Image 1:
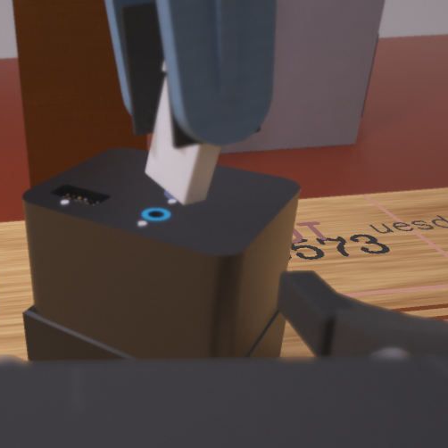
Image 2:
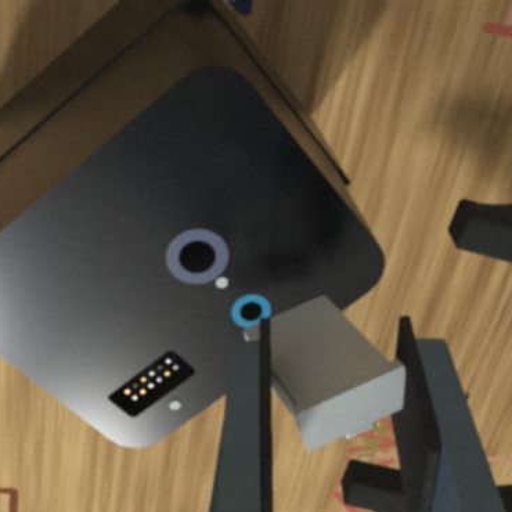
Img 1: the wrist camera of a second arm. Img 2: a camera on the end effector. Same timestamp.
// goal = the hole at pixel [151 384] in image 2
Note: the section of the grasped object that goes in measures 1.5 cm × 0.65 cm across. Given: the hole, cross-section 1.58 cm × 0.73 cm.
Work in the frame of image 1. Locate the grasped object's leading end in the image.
(174, 186)
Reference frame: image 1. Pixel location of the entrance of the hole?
(79, 194)
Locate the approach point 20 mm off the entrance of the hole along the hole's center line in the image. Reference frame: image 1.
(76, 120)
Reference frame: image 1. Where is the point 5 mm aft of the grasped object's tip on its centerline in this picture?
(179, 167)
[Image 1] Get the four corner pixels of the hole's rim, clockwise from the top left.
(48, 193), (65, 184), (112, 196), (96, 206)
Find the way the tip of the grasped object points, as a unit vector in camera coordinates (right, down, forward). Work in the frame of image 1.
[-0.13, 0.80, 0.59]
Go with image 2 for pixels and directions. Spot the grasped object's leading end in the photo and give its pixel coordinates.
(288, 327)
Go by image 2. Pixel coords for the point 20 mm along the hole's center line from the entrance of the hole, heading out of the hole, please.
(157, 460)
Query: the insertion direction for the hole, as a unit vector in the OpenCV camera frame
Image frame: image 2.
[-0.16, -0.56, 0.81]
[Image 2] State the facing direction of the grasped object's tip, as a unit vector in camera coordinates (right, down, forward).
[-0.34, -0.44, 0.83]
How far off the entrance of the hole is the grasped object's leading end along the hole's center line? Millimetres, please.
9.0 mm
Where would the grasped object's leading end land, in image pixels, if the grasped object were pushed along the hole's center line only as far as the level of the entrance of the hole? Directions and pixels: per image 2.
(279, 298)
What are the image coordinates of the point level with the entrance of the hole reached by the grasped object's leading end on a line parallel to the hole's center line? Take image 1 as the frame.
(172, 221)
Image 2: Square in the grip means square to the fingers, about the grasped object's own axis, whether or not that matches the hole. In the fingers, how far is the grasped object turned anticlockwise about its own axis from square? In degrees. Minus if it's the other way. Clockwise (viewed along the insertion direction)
15
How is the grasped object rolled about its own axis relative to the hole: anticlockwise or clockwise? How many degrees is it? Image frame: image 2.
clockwise, 23 degrees
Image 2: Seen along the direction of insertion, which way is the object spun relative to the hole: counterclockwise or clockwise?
It's spun clockwise.
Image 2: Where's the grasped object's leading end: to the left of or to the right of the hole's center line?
right
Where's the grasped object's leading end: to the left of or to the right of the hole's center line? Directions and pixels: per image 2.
right
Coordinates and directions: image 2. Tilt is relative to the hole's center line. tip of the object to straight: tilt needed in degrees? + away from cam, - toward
-5°
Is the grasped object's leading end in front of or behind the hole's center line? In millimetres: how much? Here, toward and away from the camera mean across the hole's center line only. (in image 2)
in front, 13.4 mm
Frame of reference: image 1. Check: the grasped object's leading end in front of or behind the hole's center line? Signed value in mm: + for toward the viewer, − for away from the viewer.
16.6
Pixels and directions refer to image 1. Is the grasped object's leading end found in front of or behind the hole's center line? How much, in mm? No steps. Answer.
in front, 16.6 mm
